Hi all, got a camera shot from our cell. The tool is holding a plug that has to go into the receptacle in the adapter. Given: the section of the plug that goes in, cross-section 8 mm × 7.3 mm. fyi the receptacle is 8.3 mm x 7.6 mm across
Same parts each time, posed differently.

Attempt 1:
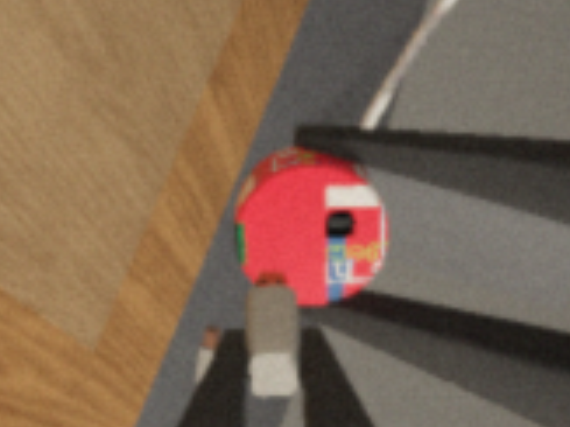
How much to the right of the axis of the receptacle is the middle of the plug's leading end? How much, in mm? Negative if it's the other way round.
-18.9

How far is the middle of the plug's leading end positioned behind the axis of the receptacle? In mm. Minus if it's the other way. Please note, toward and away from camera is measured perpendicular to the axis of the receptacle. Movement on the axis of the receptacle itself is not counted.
2.2

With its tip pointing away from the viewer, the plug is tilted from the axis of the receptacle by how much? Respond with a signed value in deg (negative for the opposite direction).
0
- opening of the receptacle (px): [340, 224]
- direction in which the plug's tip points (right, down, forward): [0.11, -0.43, 0.89]

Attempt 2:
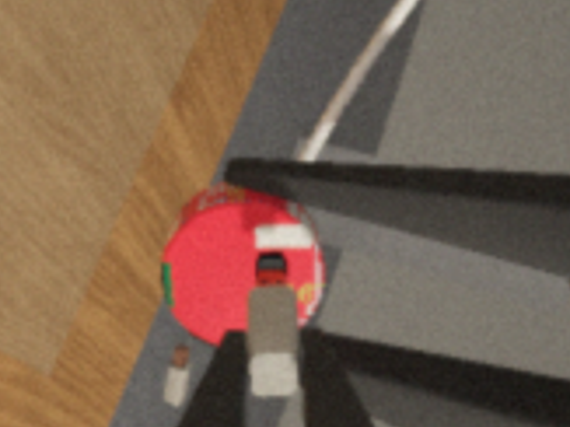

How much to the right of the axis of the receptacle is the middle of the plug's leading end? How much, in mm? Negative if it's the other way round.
0.0

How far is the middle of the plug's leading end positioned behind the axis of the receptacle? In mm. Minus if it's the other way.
0.0

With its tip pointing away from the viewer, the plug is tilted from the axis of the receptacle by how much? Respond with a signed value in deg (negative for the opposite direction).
0
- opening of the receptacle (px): [271, 264]
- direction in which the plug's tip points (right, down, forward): [0.11, -0.43, 0.89]

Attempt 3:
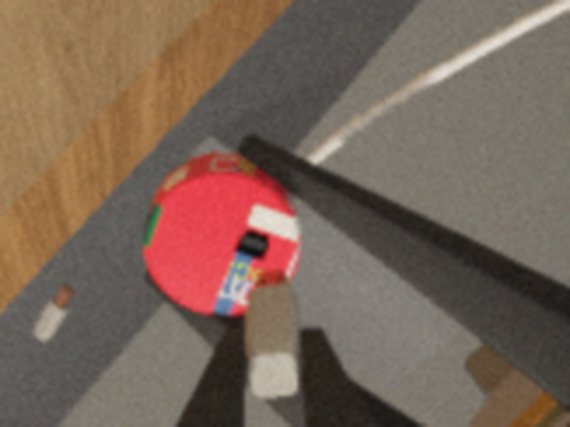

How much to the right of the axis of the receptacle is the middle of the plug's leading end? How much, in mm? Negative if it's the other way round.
4.7

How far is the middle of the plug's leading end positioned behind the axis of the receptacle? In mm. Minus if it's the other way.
0.8

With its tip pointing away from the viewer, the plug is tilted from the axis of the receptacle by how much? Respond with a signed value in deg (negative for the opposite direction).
-1
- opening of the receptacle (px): [253, 244]
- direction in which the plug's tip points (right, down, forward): [0.12, -0.44, 0.89]

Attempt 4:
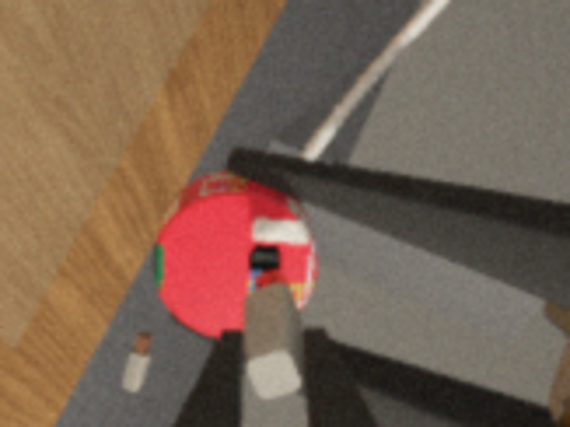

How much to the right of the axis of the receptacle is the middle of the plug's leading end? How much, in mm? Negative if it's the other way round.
1.5

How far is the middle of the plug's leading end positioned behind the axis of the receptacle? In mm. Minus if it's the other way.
1.7

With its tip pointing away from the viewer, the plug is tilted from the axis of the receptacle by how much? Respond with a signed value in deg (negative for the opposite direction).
0
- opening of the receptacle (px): [265, 258]
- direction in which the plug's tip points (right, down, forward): [0.11, -0.43, 0.89]

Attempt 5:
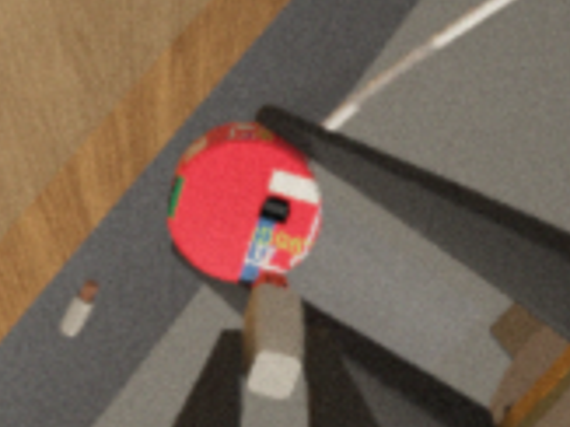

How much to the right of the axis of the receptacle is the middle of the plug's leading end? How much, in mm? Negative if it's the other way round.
-1.8

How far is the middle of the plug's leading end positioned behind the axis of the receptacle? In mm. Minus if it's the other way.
7.6

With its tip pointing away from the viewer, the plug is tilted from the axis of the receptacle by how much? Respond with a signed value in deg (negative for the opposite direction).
0
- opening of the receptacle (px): [275, 209]
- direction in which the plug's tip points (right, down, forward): [0.11, -0.43, 0.90]

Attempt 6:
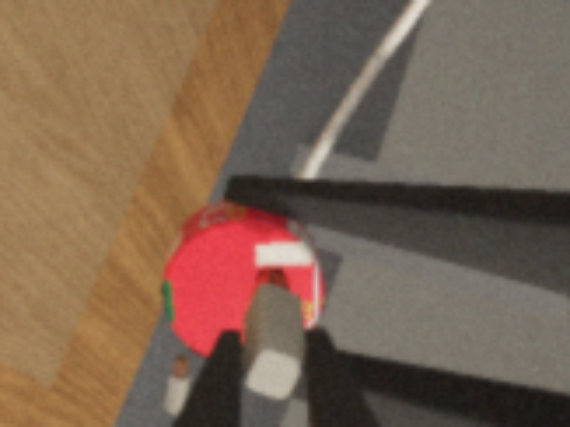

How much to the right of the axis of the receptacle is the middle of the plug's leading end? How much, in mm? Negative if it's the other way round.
0.1

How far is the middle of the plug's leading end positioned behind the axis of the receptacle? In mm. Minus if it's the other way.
-4.5

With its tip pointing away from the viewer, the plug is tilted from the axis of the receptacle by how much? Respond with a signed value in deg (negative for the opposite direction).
0
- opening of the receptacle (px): [271, 282]
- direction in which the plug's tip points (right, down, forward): [0.11, -0.43, 0.90]

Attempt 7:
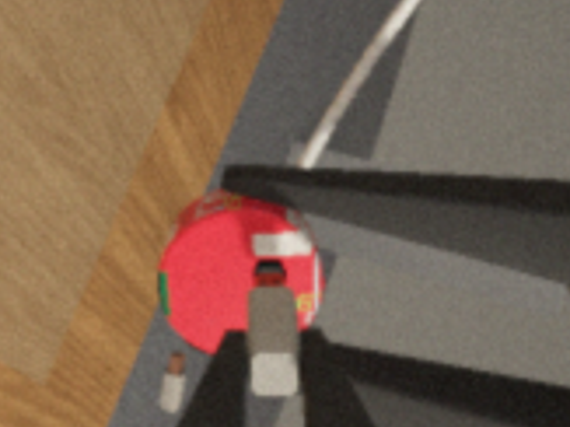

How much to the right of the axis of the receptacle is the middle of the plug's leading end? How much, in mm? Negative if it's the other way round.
0.0

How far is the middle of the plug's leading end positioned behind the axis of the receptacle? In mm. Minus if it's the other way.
-0.1

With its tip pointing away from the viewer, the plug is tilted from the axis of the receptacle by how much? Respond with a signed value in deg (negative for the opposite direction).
0
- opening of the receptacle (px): [269, 273]
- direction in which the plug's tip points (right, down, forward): [0.10, -0.42, 0.90]

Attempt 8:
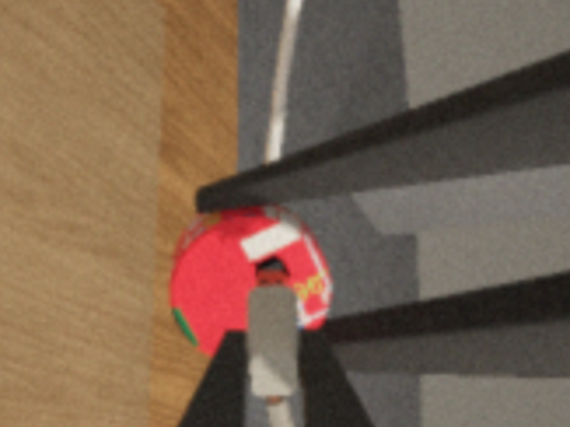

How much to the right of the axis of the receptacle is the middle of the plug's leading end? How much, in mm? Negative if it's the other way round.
-0.5

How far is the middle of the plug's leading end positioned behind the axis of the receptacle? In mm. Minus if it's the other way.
-1.7

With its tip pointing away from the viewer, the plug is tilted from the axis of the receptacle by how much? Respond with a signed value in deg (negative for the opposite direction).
-2
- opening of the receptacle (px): [271, 271]
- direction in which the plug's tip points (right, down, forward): [0.11, -0.43, 0.89]
